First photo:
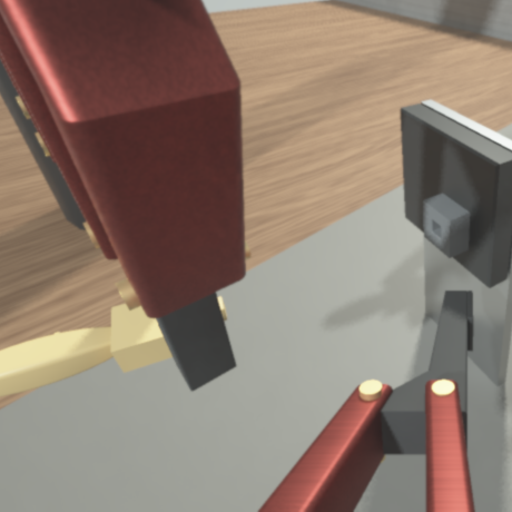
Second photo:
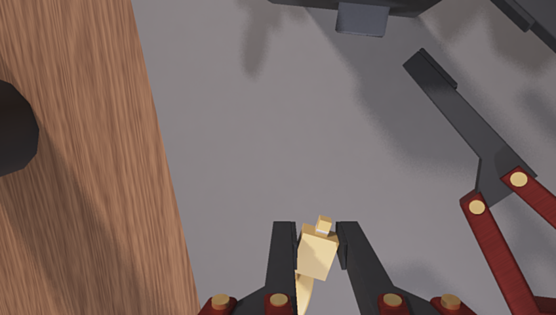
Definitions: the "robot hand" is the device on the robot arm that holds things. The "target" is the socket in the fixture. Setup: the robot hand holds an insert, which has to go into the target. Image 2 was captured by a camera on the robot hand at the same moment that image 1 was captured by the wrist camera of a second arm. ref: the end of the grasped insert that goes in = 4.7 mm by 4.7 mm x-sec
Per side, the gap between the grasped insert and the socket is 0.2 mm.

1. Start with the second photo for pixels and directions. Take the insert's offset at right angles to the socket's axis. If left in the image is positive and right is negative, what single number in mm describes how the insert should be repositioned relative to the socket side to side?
-0.9 mm
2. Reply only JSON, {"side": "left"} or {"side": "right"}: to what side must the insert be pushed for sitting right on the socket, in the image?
{"side": "right"}
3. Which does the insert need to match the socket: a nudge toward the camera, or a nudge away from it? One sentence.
It needs a nudge away from the camera.
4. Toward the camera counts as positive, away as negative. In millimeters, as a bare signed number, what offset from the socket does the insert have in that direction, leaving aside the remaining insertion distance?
1.8
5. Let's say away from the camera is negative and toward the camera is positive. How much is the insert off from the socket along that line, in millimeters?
+1.8 mm
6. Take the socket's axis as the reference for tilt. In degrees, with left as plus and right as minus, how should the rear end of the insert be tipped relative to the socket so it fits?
-9°
